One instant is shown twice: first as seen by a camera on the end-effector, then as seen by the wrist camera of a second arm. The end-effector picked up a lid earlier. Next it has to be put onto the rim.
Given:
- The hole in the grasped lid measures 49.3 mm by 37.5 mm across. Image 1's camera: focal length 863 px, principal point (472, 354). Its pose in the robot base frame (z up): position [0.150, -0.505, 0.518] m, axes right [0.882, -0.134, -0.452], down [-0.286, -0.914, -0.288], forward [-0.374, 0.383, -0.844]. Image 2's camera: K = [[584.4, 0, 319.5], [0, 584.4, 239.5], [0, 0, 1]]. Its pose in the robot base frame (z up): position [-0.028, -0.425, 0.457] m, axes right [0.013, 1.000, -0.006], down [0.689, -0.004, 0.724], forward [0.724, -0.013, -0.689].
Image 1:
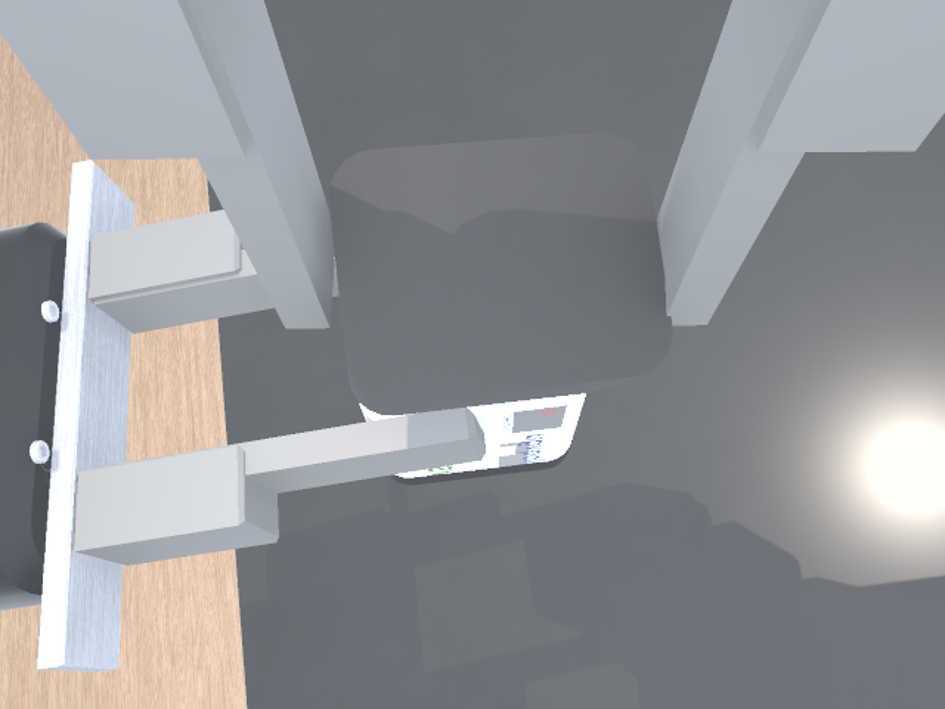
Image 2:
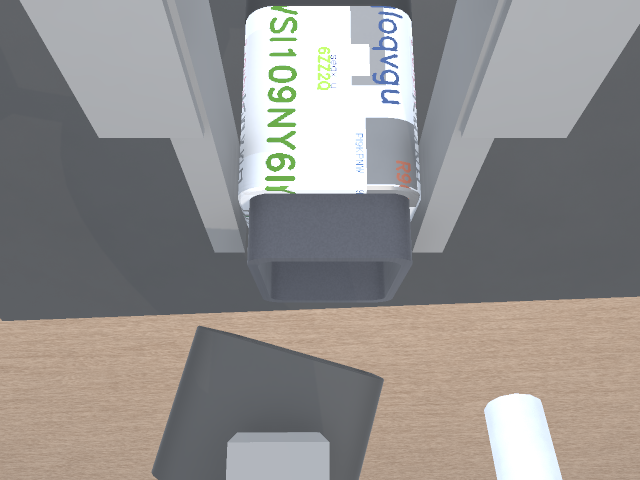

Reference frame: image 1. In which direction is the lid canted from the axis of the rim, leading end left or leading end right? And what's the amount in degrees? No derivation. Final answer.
8 degrees left

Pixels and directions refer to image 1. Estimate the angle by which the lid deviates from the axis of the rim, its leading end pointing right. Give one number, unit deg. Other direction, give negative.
-8

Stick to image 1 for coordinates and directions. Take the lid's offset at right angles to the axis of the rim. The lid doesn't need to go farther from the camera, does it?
Yes, it does.

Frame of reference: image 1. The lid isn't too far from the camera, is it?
No, it isn't.

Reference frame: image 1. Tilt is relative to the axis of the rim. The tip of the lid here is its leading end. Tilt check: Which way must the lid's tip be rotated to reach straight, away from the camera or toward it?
The tip must be rotated 15° toward the camera.

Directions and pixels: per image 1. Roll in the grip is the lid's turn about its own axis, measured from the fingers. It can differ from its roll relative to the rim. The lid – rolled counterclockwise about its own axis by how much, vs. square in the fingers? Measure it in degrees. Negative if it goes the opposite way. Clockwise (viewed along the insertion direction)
+7

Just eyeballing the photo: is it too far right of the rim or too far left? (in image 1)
It's too far right.

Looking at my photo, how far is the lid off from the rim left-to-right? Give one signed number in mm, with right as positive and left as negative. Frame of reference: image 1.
+2 mm

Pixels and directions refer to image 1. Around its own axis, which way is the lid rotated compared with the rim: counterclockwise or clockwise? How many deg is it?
1 degree counterclockwise

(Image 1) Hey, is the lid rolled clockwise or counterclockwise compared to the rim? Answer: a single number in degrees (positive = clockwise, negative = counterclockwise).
-1
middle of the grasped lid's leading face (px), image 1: (478, 300)
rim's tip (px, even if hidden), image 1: (466, 303)
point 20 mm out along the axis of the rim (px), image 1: (464, 257)
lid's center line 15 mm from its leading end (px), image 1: (489, 283)
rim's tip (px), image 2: (328, 283)
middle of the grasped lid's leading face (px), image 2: (296, 352)
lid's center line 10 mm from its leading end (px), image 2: (284, 393)
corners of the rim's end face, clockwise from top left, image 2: (244, 257), (416, 257), (390, 302), (264, 302)
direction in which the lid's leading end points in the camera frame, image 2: [0.27, -0.95, 0.18]
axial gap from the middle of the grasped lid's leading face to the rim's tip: 16 mm
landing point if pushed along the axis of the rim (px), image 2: (297, 285)
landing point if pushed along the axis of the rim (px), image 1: (478, 334)

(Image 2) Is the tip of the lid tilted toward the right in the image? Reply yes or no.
yes

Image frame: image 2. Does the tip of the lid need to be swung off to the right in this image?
No.
